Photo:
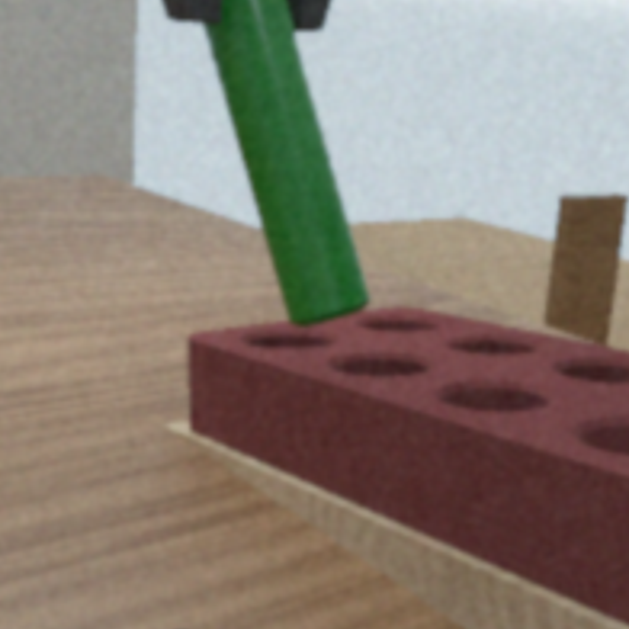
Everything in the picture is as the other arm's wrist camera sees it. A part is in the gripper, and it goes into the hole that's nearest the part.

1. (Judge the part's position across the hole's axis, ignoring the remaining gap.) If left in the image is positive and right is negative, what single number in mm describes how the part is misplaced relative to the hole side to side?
+12 mm
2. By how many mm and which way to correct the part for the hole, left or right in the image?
12 mm right
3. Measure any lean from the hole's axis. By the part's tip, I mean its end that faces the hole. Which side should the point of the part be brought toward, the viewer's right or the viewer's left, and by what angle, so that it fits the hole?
The viewer's left, 16°
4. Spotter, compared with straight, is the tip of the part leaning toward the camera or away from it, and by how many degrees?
Toward the camera, 7°
